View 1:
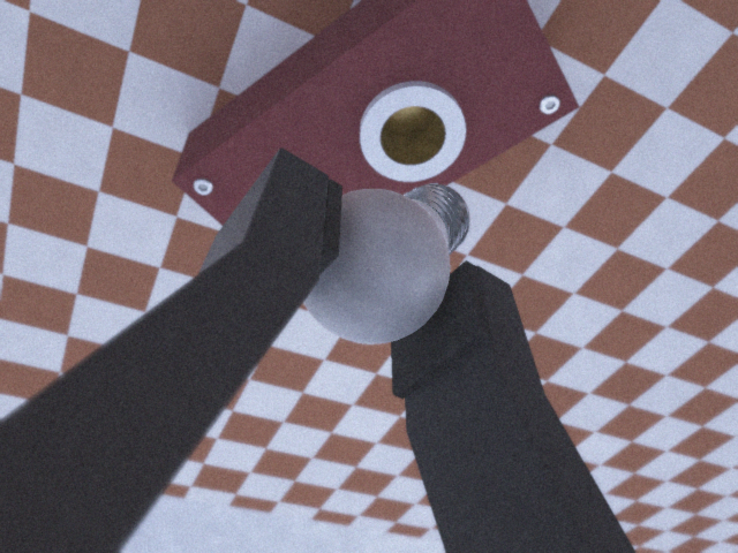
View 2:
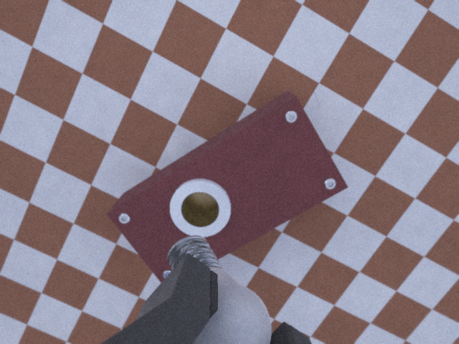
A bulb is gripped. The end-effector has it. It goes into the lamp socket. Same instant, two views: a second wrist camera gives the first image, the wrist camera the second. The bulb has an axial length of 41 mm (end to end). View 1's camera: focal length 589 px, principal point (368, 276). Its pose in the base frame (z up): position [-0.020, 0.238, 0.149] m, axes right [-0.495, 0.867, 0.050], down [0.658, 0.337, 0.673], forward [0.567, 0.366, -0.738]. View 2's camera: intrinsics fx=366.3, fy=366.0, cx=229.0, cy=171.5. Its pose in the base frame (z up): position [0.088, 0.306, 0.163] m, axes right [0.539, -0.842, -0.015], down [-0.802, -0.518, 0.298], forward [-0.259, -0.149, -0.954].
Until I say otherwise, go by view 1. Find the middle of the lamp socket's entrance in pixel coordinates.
(413, 136)
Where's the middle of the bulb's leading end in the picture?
(436, 217)
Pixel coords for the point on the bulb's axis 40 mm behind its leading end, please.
(337, 293)
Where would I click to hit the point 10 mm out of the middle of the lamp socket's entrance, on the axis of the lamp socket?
(417, 159)
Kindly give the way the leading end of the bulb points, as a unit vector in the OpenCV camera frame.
[0.43, -0.34, 0.83]
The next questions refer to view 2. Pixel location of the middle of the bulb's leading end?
(187, 250)
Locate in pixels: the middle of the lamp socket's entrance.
(200, 209)
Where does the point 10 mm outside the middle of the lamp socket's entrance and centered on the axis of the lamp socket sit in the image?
(197, 220)
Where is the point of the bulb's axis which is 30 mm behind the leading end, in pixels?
(228, 331)
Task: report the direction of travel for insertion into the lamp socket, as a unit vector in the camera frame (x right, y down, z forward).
[0.02, -0.30, 0.95]
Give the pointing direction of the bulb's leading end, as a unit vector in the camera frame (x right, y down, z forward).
[-0.45, -0.57, 0.69]
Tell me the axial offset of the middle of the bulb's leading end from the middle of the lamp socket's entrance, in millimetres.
31.9 mm
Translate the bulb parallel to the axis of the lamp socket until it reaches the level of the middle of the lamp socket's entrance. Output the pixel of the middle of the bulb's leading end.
(197, 210)
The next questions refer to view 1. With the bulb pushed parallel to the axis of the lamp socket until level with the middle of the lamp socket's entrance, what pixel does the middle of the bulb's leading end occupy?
(418, 135)
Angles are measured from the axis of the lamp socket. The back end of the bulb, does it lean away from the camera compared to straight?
No
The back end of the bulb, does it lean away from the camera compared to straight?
No
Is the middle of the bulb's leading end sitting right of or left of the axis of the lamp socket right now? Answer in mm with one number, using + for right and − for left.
1.3
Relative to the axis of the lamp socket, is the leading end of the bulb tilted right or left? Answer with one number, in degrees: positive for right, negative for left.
23
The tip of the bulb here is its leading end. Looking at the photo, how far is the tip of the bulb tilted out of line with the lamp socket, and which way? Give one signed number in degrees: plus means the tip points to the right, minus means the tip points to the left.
23°
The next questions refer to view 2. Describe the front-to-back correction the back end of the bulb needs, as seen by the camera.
Leaning toward the camera
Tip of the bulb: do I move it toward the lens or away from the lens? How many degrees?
Away from the lens, 15°
